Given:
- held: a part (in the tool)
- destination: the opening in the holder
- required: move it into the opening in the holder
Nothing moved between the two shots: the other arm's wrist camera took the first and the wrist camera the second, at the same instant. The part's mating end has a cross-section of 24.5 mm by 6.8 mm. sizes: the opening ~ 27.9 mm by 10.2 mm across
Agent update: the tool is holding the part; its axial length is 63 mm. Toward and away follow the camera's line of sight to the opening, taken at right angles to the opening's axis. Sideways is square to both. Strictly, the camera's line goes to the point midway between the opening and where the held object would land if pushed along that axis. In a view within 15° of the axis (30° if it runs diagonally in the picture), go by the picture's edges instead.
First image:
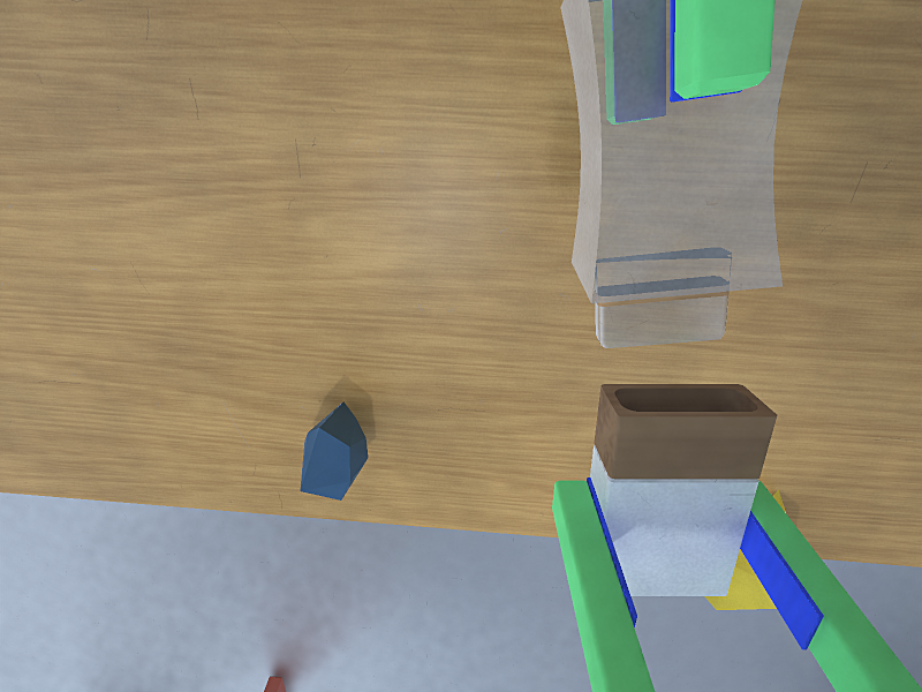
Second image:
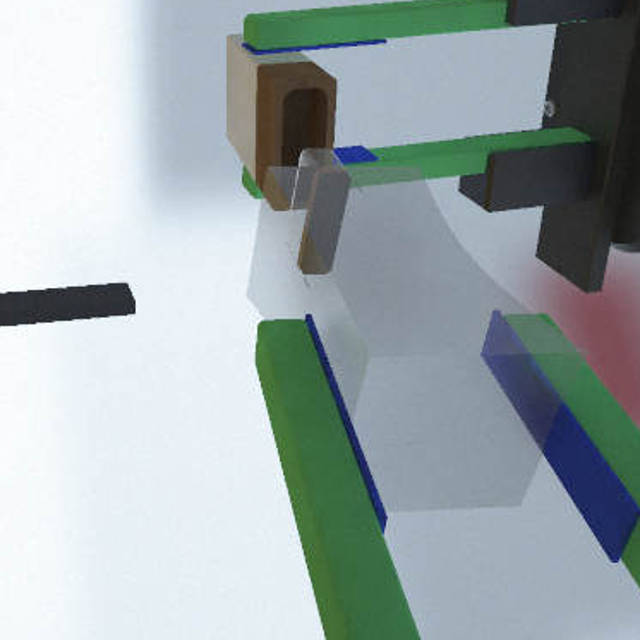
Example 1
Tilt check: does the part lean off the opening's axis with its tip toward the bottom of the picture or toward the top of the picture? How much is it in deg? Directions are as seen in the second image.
7.2 deg up
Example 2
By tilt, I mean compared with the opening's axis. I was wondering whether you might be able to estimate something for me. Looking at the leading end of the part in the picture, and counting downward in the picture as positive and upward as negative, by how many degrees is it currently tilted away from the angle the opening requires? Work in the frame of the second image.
-7.2°
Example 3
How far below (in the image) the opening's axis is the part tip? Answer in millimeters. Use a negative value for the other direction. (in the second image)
6.4
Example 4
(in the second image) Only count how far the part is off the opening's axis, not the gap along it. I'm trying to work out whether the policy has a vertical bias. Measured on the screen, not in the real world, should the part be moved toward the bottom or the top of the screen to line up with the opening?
Top
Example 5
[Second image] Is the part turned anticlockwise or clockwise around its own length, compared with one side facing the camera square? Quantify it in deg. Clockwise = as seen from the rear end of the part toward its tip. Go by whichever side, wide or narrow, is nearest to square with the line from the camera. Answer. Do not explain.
34.5 deg clockwise
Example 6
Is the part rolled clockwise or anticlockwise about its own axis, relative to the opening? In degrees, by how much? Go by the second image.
5.1 deg clockwise
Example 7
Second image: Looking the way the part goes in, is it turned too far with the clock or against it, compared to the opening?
With it
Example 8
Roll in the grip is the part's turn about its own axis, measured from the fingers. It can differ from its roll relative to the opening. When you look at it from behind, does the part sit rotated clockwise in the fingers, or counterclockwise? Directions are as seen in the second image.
clockwise
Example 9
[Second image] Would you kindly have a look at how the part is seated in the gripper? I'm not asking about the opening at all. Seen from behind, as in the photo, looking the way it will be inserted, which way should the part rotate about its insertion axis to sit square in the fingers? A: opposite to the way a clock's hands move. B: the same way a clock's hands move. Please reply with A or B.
A
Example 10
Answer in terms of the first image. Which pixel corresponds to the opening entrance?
(684, 399)
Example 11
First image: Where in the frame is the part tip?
(658, 338)
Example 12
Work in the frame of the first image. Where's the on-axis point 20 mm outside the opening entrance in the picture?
(701, 308)
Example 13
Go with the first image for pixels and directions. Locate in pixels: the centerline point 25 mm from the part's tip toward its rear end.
(661, 214)
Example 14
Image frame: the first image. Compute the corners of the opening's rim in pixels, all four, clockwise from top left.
(610, 388), (737, 388), (764, 411), (625, 411)
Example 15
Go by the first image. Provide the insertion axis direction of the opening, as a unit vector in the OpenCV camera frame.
[0.00, 0.92, 0.38]
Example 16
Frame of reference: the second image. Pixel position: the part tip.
(307, 196)
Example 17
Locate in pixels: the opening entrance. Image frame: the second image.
(303, 146)
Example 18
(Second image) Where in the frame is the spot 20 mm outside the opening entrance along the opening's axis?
(335, 182)
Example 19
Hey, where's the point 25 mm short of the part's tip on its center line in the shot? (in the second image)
(350, 268)
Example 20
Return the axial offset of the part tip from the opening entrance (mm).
12.7
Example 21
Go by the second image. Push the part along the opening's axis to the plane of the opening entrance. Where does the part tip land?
(289, 172)
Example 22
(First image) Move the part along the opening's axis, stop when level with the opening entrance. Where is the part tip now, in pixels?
(649, 392)
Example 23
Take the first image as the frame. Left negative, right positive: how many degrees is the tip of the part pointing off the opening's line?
6.6°
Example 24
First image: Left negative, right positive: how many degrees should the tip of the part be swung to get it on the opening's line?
-6.6°
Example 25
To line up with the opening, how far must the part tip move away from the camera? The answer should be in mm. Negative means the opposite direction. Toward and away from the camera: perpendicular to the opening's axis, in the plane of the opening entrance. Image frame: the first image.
-0.1
